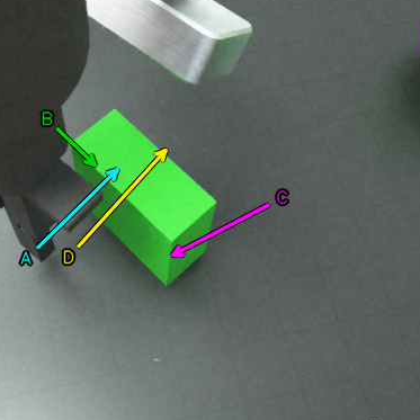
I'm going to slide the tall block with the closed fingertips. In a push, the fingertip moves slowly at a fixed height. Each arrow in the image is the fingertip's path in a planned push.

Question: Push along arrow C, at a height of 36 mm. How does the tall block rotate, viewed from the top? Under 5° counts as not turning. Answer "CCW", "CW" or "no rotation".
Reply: CW
